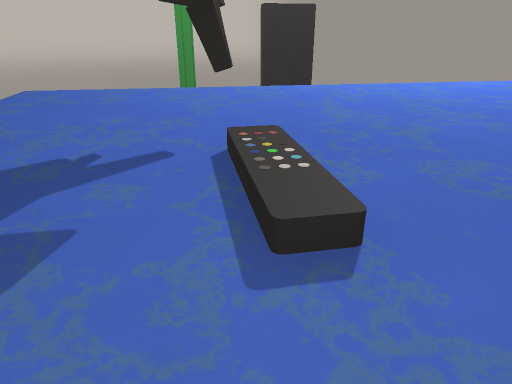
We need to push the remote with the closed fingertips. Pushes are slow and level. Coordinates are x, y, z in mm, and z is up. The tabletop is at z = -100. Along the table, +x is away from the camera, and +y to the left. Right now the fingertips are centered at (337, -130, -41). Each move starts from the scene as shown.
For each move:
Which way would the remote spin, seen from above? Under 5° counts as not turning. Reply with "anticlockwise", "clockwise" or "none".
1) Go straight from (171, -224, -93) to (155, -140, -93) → clockwise
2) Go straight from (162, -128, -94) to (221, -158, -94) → clockwise
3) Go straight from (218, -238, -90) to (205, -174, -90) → none
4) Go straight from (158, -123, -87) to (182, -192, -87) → anticlockwise
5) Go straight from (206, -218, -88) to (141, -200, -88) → clockwise
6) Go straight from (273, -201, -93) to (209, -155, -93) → anticlockwise
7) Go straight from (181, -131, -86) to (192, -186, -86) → anticlockwise
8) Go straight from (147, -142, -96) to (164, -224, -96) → anticlockwise
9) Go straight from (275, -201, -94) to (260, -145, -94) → anticlockwise
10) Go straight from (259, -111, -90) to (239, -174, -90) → clockwise
